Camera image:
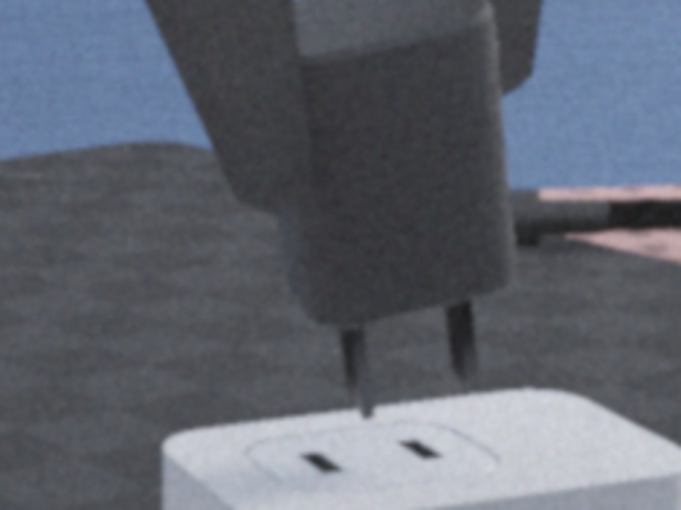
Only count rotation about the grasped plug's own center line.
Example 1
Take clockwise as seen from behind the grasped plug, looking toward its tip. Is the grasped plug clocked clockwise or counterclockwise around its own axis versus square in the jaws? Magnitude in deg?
clockwise, 27°
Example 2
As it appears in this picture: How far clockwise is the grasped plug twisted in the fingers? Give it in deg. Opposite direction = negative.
27
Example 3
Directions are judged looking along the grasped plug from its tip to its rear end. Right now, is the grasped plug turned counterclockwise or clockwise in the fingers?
counterclockwise
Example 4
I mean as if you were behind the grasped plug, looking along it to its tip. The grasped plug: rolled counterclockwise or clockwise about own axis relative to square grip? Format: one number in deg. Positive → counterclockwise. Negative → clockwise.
-27
